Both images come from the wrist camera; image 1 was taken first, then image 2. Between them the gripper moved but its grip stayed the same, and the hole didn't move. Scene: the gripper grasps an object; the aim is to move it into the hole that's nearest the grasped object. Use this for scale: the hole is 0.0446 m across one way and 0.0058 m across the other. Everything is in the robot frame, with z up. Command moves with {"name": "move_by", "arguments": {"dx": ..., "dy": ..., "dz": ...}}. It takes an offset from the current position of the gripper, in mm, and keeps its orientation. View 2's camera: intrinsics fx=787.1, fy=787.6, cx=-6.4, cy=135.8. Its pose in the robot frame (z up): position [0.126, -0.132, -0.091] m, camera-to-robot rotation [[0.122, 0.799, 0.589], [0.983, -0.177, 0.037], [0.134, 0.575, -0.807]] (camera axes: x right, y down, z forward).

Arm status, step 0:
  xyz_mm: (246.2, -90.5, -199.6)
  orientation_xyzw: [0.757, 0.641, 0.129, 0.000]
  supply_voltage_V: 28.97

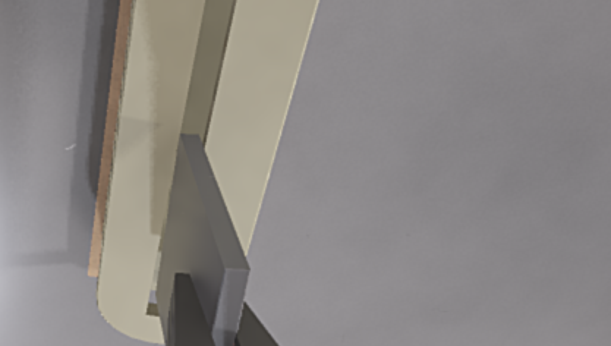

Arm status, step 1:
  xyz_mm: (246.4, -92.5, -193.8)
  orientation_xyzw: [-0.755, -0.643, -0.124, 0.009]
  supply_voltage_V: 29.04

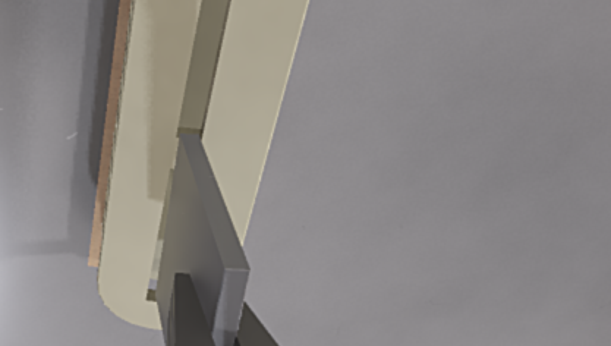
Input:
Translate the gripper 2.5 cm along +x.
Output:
{"name": "move_by", "arguments": {"dx": 25.0, "dy": 0.0, "dz": 0.0}}
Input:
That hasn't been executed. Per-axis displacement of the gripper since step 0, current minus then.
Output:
(0.2, -2.0, 5.8)
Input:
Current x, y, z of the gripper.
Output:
(246.4, -92.5, -193.8)
